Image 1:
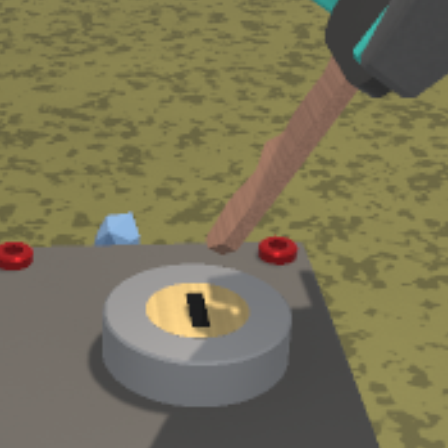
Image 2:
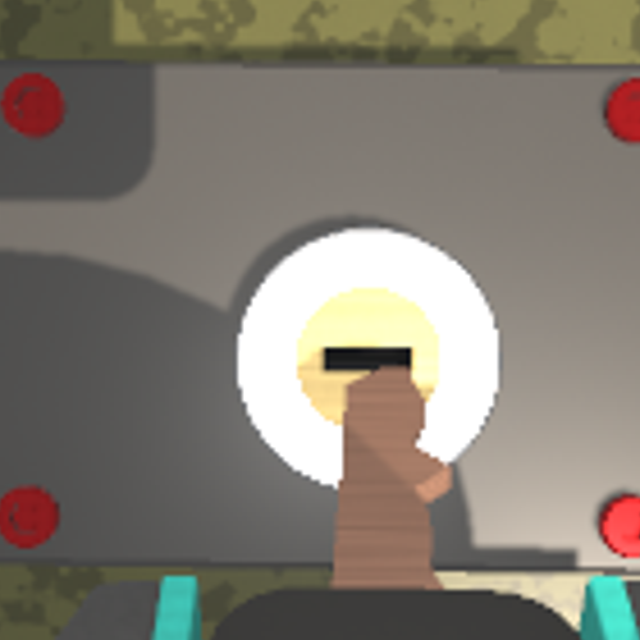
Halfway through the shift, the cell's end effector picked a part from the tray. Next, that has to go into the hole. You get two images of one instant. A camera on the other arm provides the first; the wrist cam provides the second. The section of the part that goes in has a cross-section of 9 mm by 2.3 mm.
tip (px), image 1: [213, 246]
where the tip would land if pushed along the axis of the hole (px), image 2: [390, 381]
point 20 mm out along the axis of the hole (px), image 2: [374, 350]

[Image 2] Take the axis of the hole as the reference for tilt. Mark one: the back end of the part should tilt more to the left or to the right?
right

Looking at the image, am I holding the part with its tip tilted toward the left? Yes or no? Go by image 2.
No
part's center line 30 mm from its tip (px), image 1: [338, 78]
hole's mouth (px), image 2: [368, 360]
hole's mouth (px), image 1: [197, 309]
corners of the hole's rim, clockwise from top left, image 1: [185, 293], [202, 292], [210, 326], [192, 327]

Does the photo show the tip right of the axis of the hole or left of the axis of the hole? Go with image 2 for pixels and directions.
right

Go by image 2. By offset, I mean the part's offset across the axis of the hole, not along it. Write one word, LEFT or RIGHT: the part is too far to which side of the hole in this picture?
RIGHT
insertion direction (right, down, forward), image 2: [0.02, 0.00, 1.00]
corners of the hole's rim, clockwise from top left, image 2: [323, 346], [414, 347], [414, 373], [322, 372]
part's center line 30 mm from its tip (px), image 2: [395, 589]

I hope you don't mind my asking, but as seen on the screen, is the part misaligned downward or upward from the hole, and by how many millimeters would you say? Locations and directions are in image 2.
Downward, 2 mm

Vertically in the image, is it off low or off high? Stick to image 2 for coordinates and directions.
Low
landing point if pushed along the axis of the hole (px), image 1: [210, 300]
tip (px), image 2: [395, 379]

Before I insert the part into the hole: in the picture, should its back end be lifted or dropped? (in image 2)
Lifted

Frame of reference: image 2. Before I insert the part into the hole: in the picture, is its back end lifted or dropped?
Dropped

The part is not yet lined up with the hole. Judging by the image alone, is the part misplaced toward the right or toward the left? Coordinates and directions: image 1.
Toward the right

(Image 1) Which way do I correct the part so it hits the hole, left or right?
left

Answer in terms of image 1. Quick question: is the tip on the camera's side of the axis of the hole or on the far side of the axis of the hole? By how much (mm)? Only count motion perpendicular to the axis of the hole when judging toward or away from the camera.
far side, 3 mm
